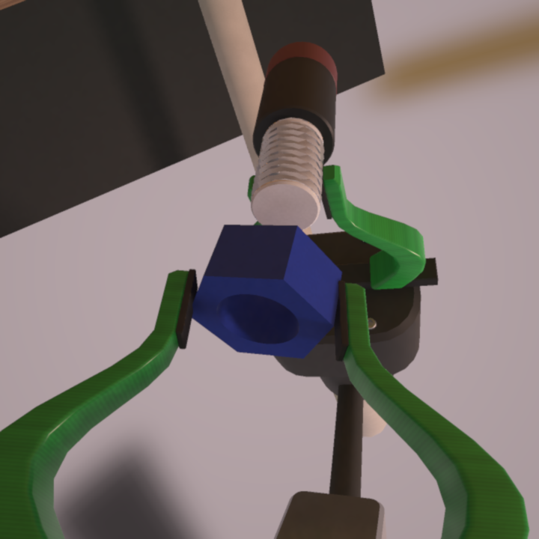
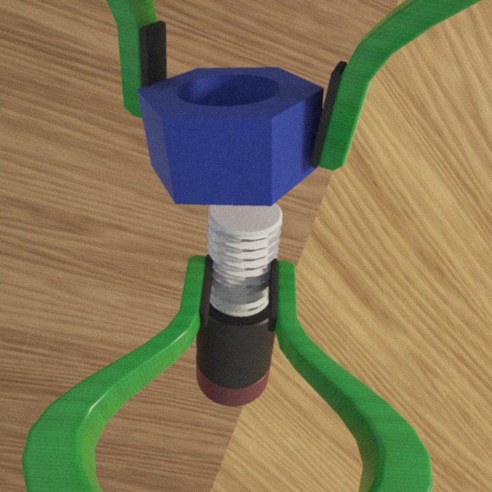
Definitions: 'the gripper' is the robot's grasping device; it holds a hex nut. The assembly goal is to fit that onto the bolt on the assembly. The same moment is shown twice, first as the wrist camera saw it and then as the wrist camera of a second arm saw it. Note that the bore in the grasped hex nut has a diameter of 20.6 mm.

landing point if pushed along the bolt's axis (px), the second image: [230, 224]
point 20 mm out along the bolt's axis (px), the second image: [251, 137]
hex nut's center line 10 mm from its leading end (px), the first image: [263, 297]
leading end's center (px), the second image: [233, 167]
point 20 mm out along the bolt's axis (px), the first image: [277, 264]
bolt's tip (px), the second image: [245, 210]
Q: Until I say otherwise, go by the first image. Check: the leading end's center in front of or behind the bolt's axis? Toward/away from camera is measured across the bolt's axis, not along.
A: behind
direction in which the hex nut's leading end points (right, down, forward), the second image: [0.04, 0.80, 0.60]
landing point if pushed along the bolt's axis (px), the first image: [277, 227]
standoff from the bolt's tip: 15.5 mm
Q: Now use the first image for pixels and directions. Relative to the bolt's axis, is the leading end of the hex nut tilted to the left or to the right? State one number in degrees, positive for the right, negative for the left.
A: 6
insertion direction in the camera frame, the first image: [0.11, -0.77, 0.63]
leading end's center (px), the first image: [272, 268]
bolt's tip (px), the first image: [284, 209]
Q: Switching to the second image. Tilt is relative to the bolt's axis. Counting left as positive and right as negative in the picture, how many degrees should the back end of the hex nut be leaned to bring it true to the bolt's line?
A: -6°
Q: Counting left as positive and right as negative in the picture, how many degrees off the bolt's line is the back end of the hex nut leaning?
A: 6°
